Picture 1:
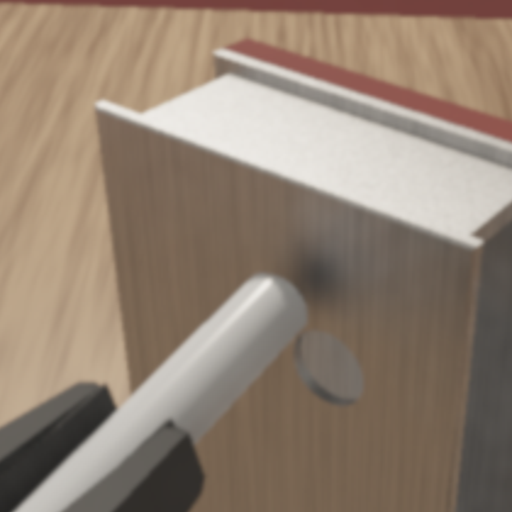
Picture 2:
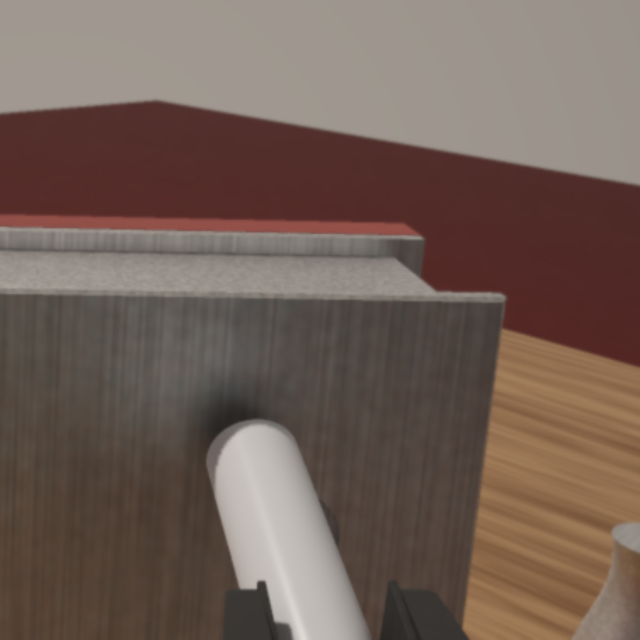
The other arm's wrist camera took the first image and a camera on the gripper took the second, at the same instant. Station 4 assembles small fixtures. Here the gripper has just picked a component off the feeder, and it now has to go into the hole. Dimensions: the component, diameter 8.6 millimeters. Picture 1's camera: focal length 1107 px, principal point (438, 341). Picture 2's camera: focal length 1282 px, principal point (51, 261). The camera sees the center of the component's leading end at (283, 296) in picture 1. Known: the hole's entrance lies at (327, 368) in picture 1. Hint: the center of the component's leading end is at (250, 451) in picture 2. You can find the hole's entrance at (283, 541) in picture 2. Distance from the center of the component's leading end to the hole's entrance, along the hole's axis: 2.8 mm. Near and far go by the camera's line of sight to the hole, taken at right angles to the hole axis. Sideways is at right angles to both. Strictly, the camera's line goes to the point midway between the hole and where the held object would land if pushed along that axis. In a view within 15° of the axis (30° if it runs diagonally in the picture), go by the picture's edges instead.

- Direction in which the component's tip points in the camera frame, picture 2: [-0.06, -0.46, 0.89]
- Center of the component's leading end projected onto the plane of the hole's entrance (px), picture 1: (297, 286)
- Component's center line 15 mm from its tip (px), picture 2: (284, 557)

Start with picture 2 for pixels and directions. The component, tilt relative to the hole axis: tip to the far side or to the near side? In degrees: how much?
11° to the near side

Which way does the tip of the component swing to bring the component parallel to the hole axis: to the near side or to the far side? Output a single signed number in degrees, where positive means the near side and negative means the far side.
-11
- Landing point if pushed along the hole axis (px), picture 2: (244, 440)
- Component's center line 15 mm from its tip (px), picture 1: (205, 377)
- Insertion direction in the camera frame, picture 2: [-0.06, -0.26, 0.96]
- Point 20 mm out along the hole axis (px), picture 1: (224, 454)

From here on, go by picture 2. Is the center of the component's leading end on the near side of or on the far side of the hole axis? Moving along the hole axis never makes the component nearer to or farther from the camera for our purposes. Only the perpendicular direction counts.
Near side

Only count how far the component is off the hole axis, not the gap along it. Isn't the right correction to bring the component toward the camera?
No
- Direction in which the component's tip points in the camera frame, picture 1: [0.52, -0.64, 0.57]

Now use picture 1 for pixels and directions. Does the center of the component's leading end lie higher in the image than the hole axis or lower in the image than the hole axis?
Higher

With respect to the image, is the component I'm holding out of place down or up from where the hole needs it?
up

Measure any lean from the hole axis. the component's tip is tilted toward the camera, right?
yes
